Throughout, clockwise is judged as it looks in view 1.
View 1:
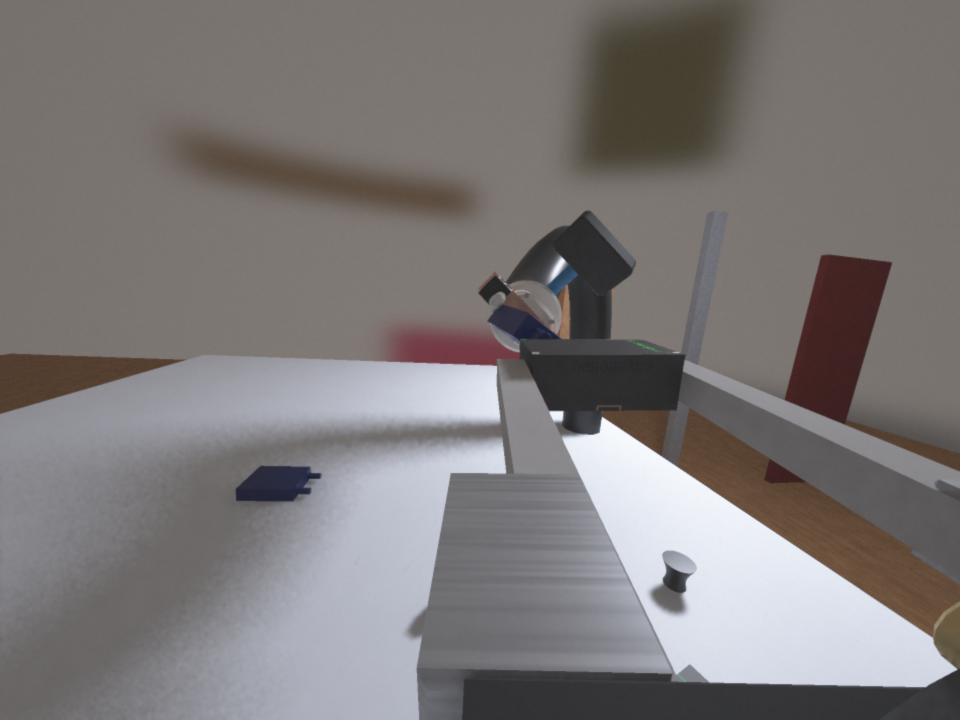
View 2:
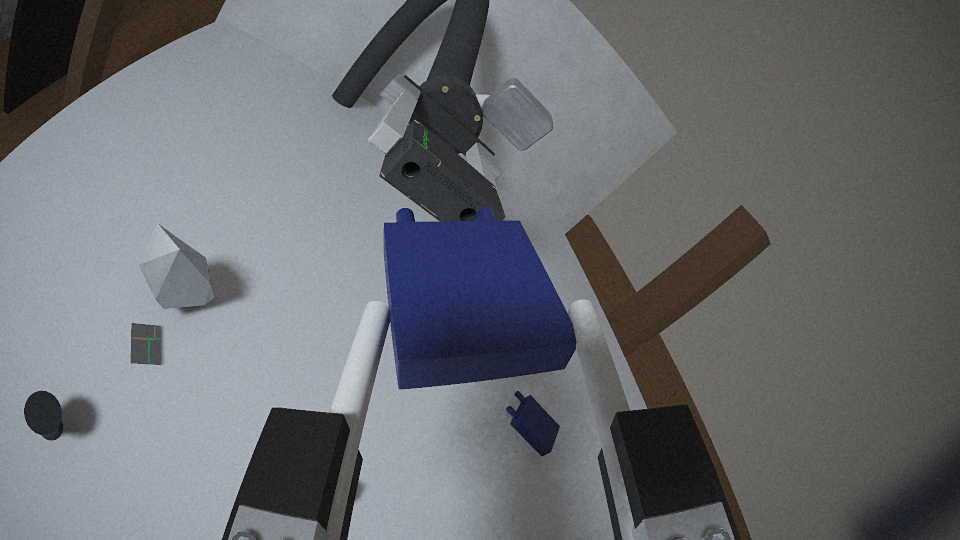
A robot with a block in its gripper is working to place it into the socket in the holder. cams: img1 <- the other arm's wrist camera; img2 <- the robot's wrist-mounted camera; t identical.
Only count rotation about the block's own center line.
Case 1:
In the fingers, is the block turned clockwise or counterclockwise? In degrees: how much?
10° counterclockwise
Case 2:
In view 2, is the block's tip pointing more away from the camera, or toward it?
away
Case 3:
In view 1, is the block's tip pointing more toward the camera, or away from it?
toward
